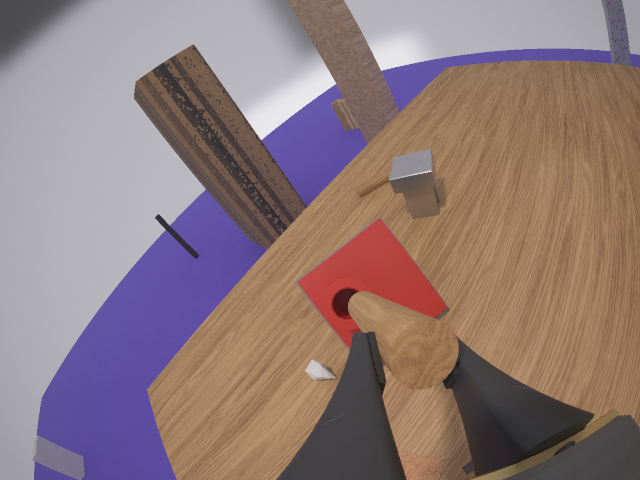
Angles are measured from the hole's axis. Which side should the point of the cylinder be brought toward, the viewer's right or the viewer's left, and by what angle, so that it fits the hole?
The viewer's right, 2°
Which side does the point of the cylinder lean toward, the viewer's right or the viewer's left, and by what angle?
The viewer's left, 2°
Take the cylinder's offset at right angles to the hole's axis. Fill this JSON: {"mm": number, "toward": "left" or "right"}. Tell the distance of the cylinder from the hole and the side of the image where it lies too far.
{"mm": 8, "toward": "right"}
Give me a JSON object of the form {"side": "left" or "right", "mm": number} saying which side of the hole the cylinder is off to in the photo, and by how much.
{"side": "right", "mm": 8}
